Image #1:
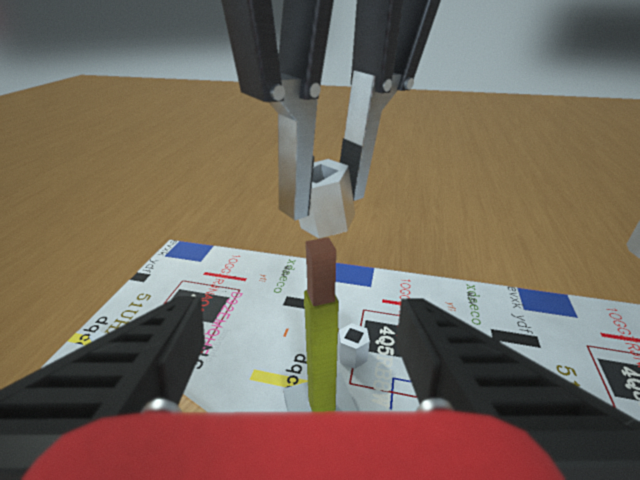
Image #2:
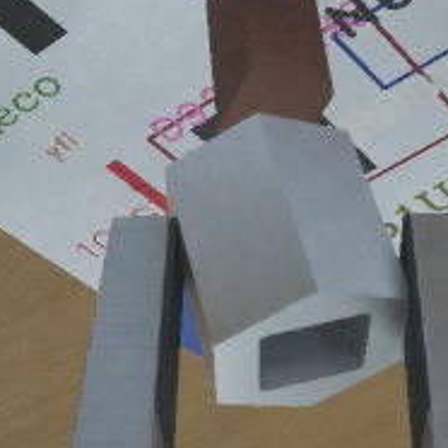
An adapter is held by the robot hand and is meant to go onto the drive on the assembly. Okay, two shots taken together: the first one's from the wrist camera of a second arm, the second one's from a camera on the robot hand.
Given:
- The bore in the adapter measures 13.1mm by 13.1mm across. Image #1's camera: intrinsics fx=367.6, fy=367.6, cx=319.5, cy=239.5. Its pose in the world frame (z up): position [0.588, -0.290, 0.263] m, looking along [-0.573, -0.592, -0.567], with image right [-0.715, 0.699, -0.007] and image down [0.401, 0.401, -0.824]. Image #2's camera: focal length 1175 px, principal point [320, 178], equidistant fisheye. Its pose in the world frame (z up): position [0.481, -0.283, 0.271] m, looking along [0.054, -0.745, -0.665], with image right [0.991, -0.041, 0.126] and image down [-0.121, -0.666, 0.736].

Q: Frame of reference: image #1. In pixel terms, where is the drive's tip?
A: [320, 246]

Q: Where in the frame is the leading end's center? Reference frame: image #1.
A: [328, 221]

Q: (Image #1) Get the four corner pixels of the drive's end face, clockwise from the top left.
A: [305, 241], [328, 237], [337, 250], [312, 255]

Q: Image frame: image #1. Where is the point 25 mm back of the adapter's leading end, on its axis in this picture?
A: [318, 175]

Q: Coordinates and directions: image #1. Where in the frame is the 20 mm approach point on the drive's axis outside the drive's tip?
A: [320, 211]

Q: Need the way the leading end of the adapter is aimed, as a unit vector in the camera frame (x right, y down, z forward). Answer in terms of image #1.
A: [0.18, 0.78, 0.60]

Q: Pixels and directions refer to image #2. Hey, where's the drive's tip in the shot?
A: [275, 112]

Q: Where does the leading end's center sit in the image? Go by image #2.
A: [256, 180]

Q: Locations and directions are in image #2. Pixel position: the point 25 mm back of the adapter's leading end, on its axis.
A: [311, 346]

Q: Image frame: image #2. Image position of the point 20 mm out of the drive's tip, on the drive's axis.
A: [291, 225]

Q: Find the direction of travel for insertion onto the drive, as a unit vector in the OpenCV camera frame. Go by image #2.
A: [-0.13, -0.74, 0.66]

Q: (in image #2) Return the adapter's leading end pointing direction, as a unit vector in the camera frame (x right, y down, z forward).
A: [-0.28, -0.76, 0.58]

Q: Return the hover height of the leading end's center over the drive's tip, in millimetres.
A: 13.4 mm

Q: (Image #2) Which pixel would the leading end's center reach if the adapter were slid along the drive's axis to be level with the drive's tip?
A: [247, 107]

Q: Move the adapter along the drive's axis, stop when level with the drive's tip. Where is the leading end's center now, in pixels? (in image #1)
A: [328, 244]

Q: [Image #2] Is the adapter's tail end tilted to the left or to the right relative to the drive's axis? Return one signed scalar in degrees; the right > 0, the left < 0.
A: 9

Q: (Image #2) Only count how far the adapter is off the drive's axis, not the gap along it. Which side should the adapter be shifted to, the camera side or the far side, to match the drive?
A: The far side, 1.7 mm.

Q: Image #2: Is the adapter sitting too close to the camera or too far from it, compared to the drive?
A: Too close

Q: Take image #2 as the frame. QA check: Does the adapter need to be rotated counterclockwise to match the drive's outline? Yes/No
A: No

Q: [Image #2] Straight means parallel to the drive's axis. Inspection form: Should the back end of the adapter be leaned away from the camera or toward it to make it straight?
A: The back end should be leaned 5° toward the camera.

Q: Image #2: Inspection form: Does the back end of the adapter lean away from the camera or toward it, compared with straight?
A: The back end leans 5° away from the camera.
